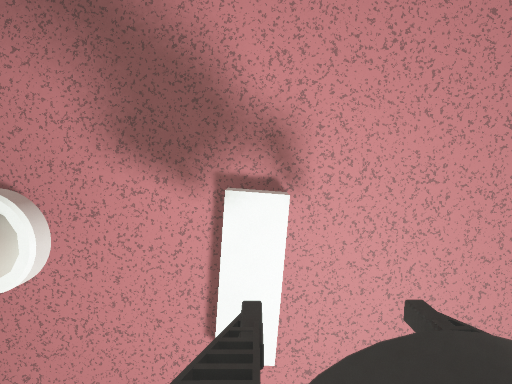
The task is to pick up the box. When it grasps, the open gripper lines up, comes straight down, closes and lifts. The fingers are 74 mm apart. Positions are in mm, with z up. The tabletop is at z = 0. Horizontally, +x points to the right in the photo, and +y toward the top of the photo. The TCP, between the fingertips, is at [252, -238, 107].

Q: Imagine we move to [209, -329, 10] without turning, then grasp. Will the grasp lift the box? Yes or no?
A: Yes

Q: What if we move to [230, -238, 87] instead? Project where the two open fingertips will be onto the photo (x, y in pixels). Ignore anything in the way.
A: [224, 293] and [349, 292]

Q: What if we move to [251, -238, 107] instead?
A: [259, 310] and [400, 310]
